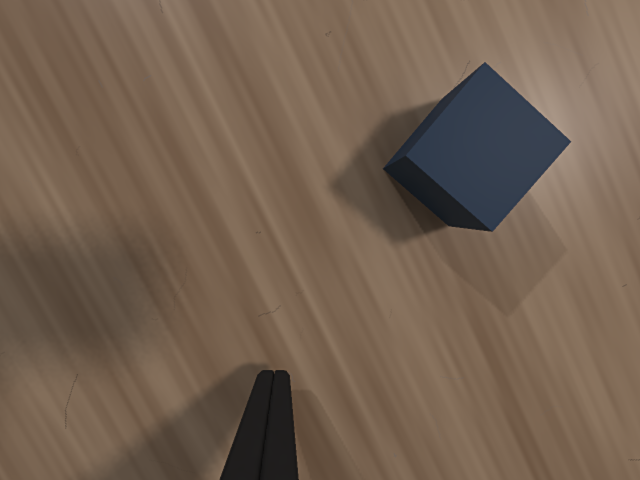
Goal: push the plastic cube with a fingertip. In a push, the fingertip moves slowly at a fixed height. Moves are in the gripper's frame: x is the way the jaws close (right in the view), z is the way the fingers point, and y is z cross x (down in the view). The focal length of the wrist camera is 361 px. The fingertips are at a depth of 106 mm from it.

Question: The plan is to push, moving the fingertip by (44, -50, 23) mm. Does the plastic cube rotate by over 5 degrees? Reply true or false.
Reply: false

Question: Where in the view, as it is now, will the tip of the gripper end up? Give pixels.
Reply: (432, 187)

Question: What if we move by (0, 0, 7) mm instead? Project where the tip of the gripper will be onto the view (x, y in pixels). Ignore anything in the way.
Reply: (276, 355)

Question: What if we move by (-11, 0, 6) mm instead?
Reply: (239, 358)
